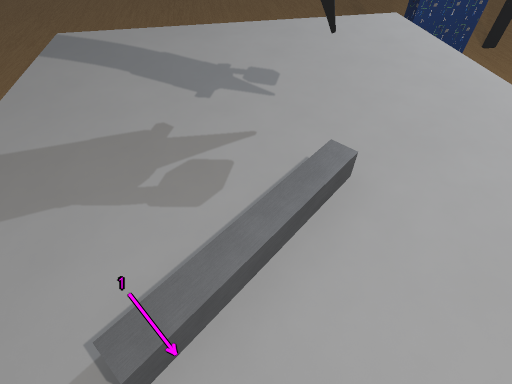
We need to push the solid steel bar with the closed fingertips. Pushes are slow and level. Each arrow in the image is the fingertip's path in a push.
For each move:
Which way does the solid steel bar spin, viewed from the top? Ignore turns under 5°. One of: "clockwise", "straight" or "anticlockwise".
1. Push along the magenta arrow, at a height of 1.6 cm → anticlockwise
